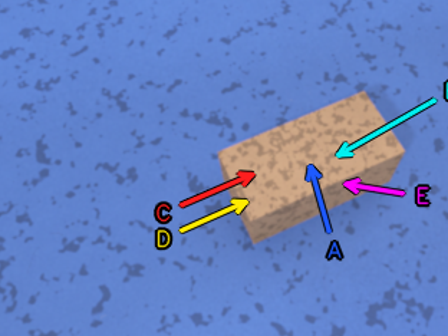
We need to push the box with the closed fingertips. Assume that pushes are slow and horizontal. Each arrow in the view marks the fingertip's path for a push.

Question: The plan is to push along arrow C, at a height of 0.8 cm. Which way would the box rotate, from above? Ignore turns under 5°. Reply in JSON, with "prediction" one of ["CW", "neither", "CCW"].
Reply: {"prediction": "CW"}
